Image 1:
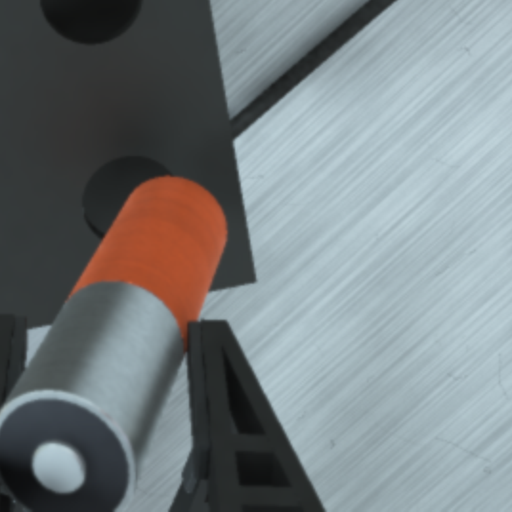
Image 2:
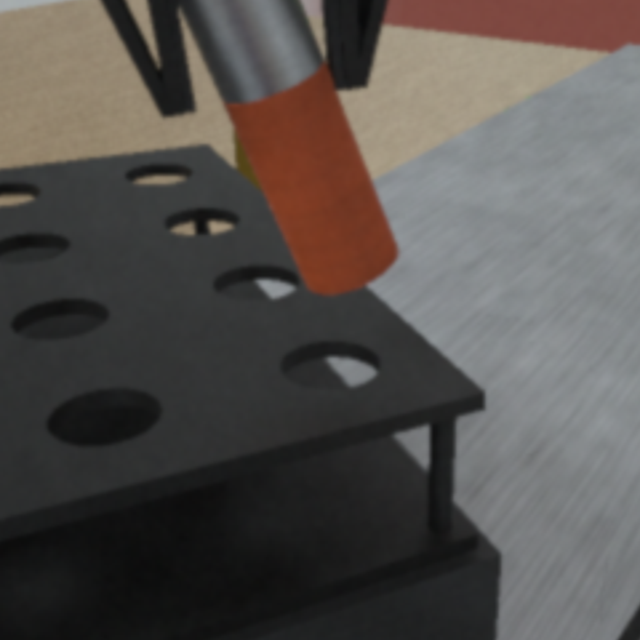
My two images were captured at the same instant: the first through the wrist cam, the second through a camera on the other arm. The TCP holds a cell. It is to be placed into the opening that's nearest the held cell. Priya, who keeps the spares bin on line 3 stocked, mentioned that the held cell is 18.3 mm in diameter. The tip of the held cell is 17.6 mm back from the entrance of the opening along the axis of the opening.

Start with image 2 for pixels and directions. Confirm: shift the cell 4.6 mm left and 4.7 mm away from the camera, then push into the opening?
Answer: Not yet. That move goes the wrong way. Swing the cell's rear end 20° right and 5° away from the camera, pivoting on its tip. Shift the cell 4.6 mm left and 4.7 mm towards the camera. Then push it straight in.
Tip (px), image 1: (174, 225)
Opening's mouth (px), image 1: (131, 202)
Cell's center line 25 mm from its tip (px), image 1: (140, 296)
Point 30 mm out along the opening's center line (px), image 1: (151, 280)
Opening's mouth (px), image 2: (330, 364)
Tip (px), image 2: (353, 267)
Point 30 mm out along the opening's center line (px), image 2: (326, 213)
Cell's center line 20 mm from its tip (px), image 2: (312, 172)
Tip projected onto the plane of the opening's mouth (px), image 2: (354, 351)
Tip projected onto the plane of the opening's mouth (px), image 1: (160, 183)
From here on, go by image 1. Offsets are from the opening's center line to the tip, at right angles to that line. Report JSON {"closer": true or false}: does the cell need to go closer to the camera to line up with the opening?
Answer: {"closer": false}
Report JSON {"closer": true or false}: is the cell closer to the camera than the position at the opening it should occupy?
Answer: {"closer": true}
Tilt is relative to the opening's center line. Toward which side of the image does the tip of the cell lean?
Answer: Right
